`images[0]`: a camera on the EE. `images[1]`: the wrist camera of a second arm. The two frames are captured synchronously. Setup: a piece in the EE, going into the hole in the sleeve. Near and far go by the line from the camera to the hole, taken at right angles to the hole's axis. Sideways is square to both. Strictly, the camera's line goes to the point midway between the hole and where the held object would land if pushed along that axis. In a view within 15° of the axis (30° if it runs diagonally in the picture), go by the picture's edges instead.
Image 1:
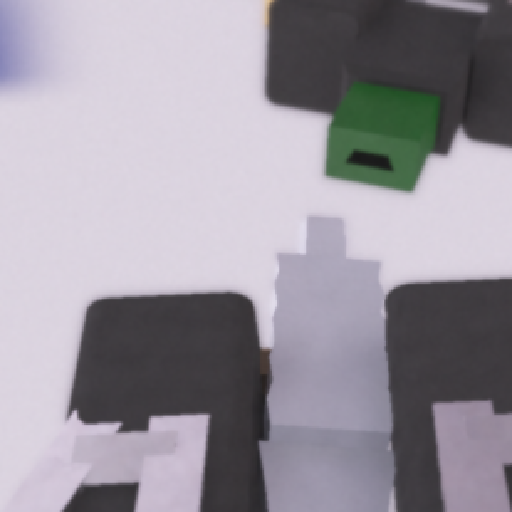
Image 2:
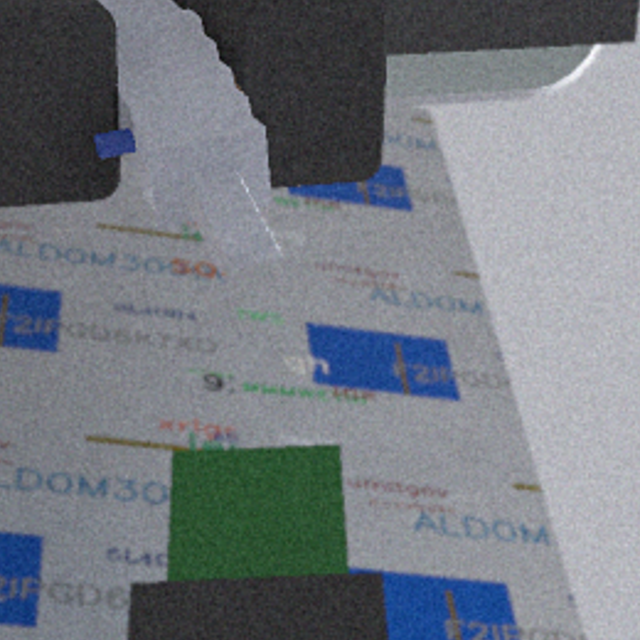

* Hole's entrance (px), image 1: (370, 160)
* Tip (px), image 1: (324, 221)
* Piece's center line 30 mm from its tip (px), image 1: (326, 486)
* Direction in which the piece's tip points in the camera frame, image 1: [-0.02, -0.49, 0.87]
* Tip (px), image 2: (251, 257)
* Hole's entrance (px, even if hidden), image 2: (258, 487)
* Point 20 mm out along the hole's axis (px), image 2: (255, 279)
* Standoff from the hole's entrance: 18 mm
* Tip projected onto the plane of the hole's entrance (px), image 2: (254, 442)
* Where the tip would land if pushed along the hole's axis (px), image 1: (374, 130)
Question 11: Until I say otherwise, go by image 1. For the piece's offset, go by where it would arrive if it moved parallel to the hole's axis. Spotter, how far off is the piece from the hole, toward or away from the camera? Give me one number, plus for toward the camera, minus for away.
+3 mm
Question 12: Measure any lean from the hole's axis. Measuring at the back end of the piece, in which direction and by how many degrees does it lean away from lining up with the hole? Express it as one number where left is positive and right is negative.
-14°
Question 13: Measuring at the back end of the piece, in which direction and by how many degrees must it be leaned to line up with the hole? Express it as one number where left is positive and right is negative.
+14°
